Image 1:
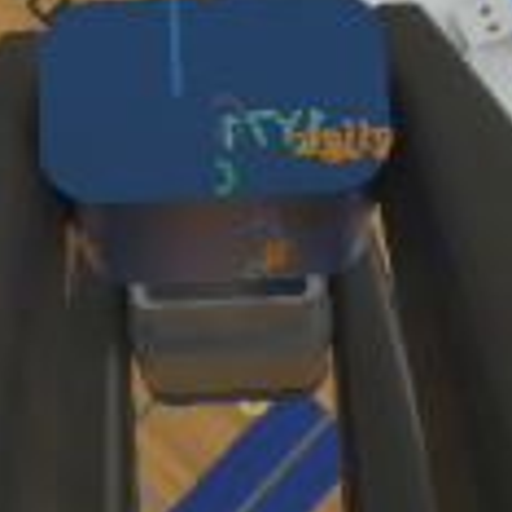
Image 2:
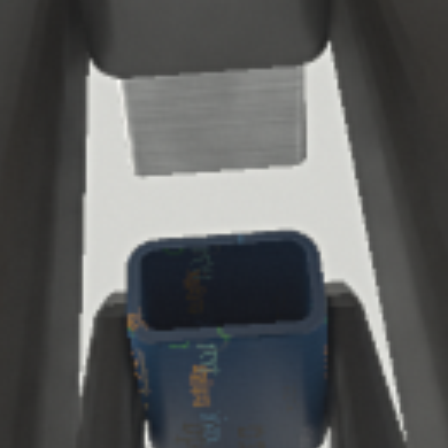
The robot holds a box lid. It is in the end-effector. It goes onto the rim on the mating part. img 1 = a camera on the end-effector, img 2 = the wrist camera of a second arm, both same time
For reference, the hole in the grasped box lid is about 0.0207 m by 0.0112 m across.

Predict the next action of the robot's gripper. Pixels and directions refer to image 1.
It's lined up and straight, so guide it straight on.

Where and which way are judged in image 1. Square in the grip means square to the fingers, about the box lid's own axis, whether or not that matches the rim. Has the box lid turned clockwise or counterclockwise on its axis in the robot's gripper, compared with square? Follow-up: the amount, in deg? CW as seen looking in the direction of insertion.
clockwise, 1°
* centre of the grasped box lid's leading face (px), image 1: (222, 196)
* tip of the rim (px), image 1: (224, 258)
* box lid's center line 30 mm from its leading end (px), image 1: (212, 95)
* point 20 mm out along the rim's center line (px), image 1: (220, 212)
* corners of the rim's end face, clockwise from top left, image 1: (130, 217), (315, 207), (321, 300), (133, 309)
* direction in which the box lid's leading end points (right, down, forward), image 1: [0.08, 0.32, 0.94]
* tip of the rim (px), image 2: (215, 135)
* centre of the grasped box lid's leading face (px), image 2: (224, 284)
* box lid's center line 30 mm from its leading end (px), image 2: (235, 405)
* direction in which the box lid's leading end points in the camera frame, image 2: [-0.09, -0.75, -0.66]
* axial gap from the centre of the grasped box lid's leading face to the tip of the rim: 29 mm
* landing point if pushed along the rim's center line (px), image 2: (212, 140)
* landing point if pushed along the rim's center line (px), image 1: (228, 264)

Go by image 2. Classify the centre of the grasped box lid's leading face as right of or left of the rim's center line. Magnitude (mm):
0 mm
